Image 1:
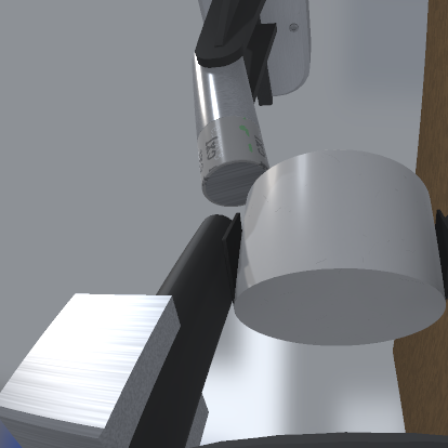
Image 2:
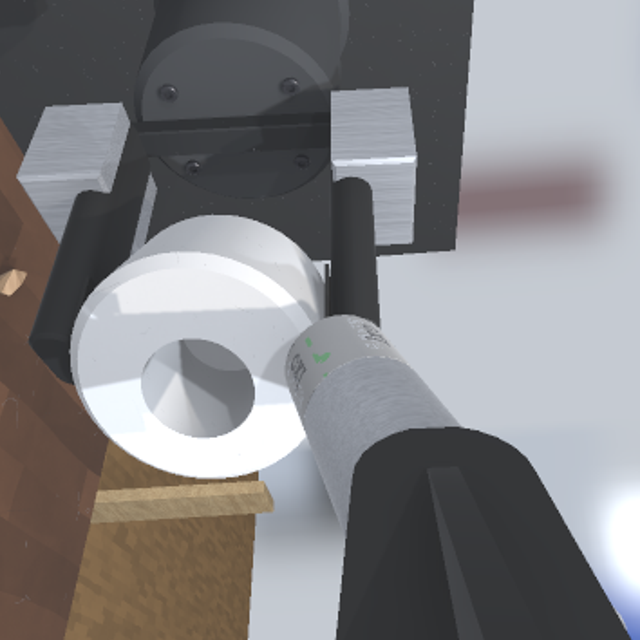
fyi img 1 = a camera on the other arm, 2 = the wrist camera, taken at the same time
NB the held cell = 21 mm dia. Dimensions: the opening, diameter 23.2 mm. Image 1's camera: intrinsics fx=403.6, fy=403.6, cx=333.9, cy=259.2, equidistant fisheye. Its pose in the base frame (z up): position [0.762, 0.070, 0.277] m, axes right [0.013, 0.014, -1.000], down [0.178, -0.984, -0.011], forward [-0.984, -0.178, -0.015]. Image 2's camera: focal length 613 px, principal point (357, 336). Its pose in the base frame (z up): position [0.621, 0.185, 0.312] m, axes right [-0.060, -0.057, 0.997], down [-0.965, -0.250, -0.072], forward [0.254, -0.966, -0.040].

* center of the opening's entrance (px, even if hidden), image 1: (338, 211)
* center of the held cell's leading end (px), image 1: (237, 185)
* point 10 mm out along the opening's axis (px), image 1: (337, 184)
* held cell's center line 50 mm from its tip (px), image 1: (221, 87)
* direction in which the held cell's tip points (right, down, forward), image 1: [0.28, 0.85, -0.45]
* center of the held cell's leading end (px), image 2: (339, 365)
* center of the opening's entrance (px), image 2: (198, 390)
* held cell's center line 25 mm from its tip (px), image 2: (378, 432)
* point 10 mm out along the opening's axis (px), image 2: (185, 416)
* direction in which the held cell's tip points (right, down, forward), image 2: [-0.27, -0.37, 0.89]
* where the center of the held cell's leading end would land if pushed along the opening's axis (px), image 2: (339, 353)
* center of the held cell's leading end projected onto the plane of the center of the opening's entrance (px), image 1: (235, 200)
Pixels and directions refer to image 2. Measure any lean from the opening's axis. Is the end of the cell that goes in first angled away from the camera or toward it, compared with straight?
away
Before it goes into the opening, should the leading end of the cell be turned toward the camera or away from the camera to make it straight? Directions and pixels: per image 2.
toward
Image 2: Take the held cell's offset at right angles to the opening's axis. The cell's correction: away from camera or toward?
Away from the camera.
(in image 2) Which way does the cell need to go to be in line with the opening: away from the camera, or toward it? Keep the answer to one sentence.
It needs to go away from the camera.
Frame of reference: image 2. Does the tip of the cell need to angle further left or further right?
Further right
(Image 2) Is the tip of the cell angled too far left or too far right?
Too far left
